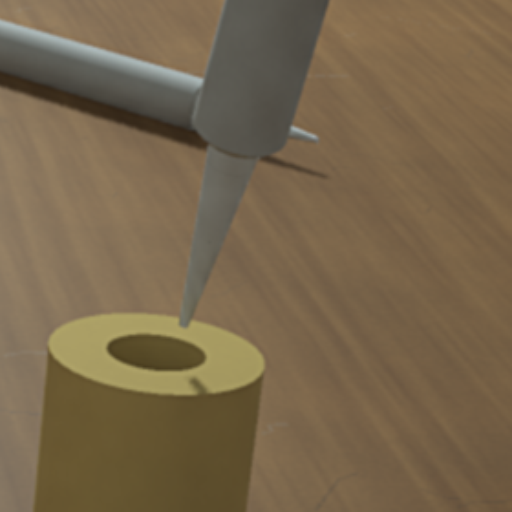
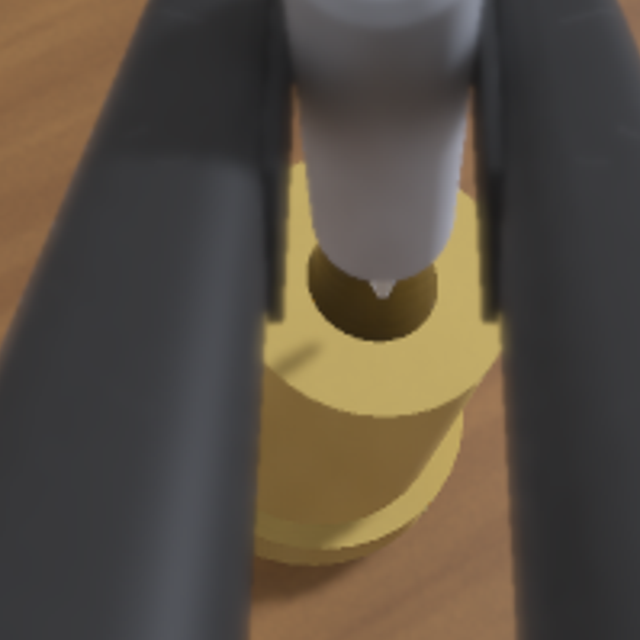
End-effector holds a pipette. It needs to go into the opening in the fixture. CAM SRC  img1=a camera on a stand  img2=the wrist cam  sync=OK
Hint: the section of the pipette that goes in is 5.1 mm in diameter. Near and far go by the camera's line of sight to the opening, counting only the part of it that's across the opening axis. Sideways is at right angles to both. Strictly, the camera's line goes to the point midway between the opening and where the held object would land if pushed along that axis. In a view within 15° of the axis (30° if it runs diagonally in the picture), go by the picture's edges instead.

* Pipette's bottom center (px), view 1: (183, 324)
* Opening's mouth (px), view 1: (156, 352)
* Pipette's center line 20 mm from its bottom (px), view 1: (231, 158)
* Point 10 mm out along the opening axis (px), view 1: (166, 257)
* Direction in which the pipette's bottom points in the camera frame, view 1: [-0.17, 0.79, 0.59]
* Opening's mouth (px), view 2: (372, 279)
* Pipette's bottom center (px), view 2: (382, 291)
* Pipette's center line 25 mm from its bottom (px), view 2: (382, 205)
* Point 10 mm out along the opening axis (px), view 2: (402, 220)
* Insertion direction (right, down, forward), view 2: [-0.21, 0.48, 0.85]
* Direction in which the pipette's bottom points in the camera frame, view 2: [0.00, 0.29, 0.96]
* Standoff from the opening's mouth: 3.6 mm
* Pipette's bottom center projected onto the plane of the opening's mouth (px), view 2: (372, 311)
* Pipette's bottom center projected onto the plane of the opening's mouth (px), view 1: (179, 358)
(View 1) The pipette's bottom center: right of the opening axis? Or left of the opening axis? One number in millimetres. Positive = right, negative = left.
+2.4
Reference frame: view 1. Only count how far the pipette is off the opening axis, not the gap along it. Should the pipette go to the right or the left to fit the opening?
It should go to the left.
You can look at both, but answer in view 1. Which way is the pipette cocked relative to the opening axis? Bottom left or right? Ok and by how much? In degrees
8 degrees left
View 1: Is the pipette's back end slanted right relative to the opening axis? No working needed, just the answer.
Yes
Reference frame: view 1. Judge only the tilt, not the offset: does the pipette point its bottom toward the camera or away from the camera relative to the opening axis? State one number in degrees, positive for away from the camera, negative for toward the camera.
+16
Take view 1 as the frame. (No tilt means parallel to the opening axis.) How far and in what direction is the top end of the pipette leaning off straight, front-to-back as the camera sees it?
16° toward the camera
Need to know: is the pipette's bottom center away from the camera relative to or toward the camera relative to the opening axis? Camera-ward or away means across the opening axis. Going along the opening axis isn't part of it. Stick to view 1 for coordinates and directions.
Toward
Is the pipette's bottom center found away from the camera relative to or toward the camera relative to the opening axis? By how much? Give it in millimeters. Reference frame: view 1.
0.9 mm toward
